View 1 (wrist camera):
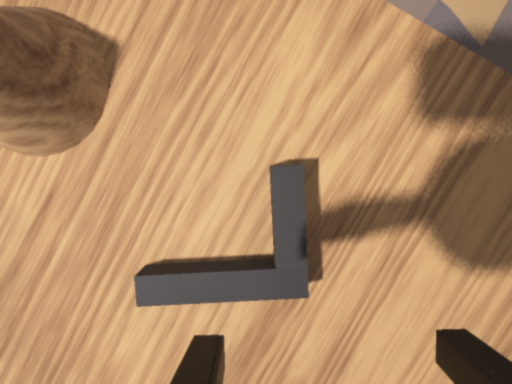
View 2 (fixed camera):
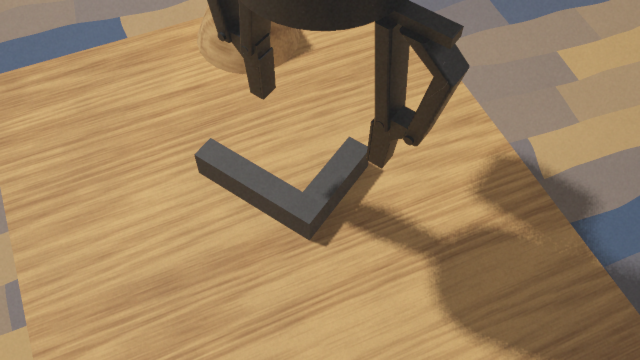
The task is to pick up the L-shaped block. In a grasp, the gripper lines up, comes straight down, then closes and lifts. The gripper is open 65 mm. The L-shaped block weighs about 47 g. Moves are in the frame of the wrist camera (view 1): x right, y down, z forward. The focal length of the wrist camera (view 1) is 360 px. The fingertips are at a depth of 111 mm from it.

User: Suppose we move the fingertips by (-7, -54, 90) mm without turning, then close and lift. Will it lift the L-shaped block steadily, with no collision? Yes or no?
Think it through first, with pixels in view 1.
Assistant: Open fingertips: (226, 183) and (343, 180)
Their height above the table: 5 mm
Way in: clear.
The fingers overlap it by 16 mm from their tips.
Width at the pads: 16 mm
Once gripped, the pads press on it head-on.
Weight: about 47 g
Center of mass: (246, 256), 46 mm horizontally from the middle of where it's gripped
The pads can hold that.
Answer: Yes

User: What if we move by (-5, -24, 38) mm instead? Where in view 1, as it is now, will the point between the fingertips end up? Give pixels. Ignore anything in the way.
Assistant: (299, 250)

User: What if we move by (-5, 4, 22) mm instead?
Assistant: (304, 333)

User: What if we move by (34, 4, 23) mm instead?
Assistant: (408, 333)

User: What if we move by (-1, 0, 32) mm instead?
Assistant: (310, 313)

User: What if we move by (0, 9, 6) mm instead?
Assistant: (325, 366)

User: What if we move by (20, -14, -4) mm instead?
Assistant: (398, 308)

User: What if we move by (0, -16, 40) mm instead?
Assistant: (310, 268)
